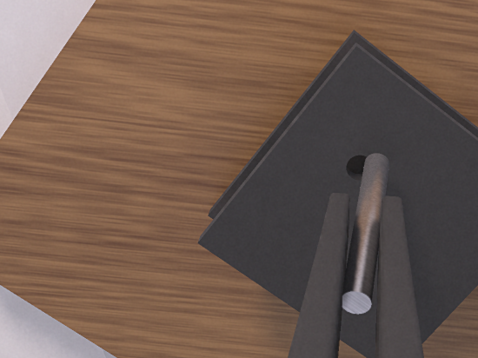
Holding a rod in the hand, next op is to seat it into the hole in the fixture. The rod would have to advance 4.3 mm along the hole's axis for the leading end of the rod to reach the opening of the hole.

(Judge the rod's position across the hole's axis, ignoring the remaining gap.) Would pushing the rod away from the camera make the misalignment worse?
No

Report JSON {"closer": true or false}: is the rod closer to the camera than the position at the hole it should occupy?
{"closer": true}

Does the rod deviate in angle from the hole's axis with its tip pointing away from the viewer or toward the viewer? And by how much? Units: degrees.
toward, 14.1°

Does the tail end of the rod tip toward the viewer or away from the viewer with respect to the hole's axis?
away

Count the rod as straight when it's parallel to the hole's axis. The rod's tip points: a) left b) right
b

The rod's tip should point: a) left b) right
a

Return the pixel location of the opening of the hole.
(359, 167)

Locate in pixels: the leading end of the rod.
(377, 163)

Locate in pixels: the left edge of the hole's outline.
(346, 169)

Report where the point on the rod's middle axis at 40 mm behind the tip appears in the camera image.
(359, 276)

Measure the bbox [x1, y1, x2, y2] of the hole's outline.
[346, 155, 373, 180]

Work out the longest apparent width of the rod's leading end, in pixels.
25 px

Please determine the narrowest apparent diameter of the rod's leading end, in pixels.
20 px

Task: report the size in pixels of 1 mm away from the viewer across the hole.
3.7

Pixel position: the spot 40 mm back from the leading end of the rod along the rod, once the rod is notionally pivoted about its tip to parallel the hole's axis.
(388, 233)

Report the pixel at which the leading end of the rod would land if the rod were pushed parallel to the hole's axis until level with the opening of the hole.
(376, 157)
